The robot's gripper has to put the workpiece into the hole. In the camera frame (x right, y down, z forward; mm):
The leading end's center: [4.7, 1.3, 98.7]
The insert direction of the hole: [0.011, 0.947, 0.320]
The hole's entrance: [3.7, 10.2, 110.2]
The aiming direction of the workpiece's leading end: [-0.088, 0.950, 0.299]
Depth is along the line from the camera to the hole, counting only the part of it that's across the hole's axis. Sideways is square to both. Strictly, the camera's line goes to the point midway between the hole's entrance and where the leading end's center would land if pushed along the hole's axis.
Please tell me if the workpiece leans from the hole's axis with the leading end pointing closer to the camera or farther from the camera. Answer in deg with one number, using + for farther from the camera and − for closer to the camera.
-1
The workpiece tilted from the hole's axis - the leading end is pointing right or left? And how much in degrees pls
Left, 6°
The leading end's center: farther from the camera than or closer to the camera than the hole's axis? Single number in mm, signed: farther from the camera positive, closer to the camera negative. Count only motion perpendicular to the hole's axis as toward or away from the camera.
-8
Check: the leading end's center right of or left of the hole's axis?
Right
